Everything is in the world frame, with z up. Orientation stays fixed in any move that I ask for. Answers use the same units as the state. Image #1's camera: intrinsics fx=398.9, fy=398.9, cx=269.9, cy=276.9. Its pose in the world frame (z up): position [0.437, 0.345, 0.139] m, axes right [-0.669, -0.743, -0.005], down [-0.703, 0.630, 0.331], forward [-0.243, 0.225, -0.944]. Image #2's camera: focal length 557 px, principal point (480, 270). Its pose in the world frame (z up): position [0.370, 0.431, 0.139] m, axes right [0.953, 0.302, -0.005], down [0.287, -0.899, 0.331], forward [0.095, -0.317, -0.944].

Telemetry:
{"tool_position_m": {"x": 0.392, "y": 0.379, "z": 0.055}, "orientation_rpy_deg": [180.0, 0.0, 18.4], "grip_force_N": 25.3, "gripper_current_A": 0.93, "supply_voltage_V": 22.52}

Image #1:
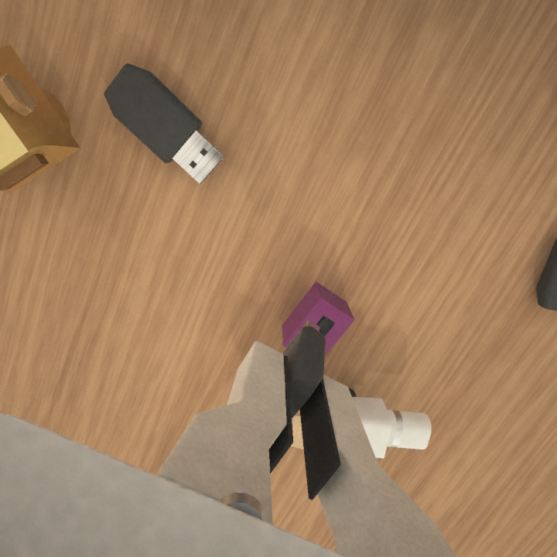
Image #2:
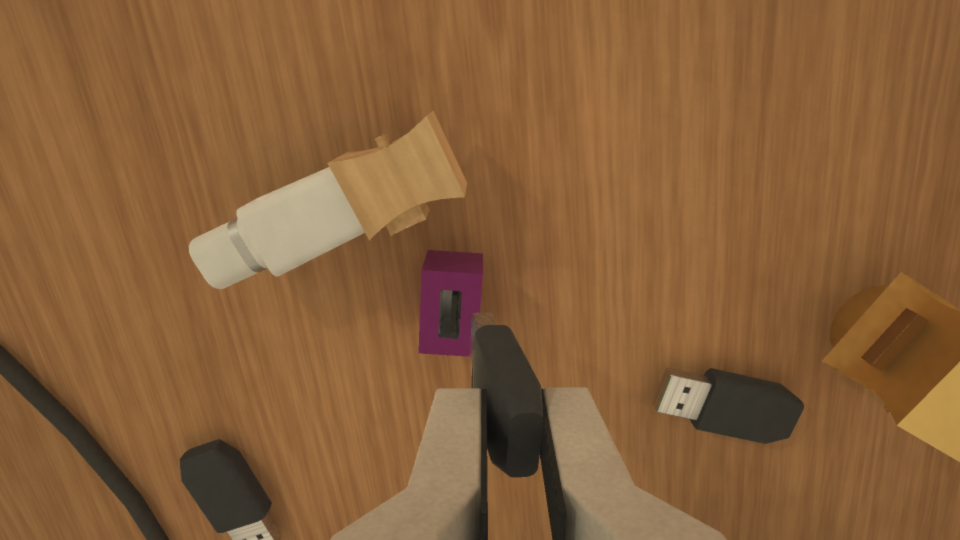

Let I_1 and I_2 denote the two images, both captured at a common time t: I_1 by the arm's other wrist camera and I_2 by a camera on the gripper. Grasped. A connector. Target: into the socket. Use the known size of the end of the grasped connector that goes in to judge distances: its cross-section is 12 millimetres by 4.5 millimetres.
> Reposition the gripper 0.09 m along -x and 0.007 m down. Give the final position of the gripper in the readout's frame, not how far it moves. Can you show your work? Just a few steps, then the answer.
Now at {"x": 0.392, "y": 0.379, "z": 0.055}
Move by {"x": -0.090, "y": 0.000, "z": -0.007}
x: 0.392 - 0.090 = 0.302
y: 0.379 + 0.000 = 0.379
z: 0.055 - 0.007 = 0.048
So: {"x": 0.302, "y": 0.379, "z": 0.048}

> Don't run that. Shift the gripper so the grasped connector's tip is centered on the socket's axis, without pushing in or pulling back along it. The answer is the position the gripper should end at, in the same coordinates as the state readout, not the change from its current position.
{"x": 0.385, "y": 0.377, "z": 0.055}
